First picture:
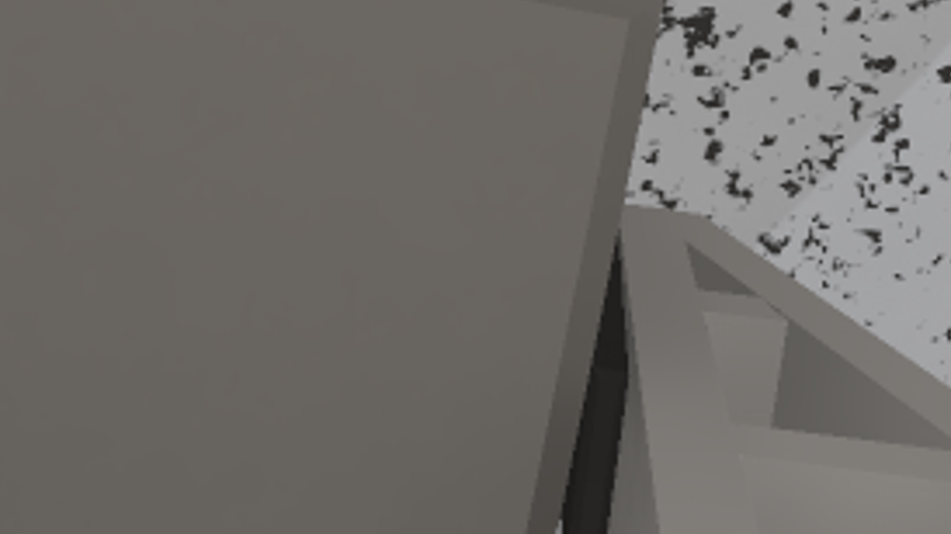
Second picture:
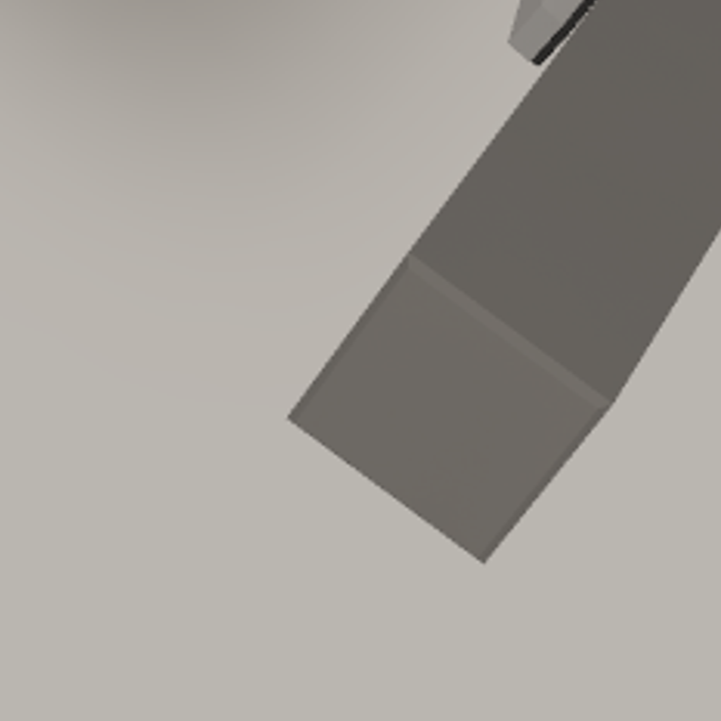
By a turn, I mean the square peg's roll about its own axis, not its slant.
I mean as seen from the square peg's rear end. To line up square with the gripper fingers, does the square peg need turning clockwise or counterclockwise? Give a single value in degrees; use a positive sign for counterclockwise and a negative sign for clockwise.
5
